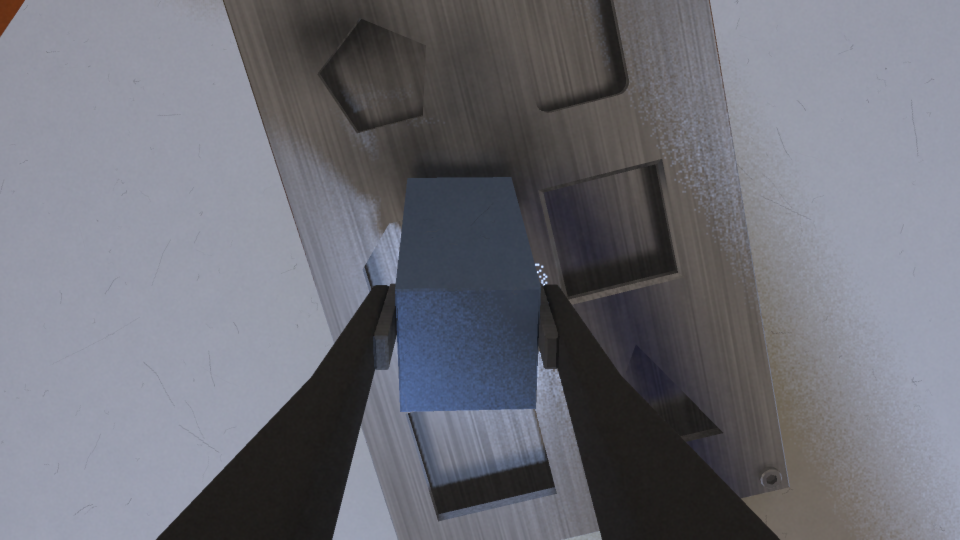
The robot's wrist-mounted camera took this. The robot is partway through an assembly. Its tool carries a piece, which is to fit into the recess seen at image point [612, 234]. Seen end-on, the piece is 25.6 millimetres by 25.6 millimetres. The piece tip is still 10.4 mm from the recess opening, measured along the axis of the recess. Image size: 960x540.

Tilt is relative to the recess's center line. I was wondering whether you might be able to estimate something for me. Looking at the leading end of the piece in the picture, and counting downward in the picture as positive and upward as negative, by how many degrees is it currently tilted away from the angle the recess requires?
-8°
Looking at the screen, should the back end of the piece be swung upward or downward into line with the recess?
upward
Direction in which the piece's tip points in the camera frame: [-0.05, -0.41, 0.91]
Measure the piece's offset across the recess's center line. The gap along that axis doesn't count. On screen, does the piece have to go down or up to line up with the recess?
Down
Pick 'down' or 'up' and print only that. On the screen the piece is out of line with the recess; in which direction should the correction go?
down
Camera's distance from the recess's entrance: 21.9 cm
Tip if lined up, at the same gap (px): [619, 243]
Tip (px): [459, 225]
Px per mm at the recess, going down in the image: 3.6
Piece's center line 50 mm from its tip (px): [466, 317]
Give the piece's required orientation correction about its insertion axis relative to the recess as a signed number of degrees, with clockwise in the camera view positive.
-14°
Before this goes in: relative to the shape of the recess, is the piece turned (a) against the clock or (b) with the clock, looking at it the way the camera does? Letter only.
b
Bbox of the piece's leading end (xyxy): [407, 176, 511, 272]
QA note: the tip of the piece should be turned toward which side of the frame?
Right
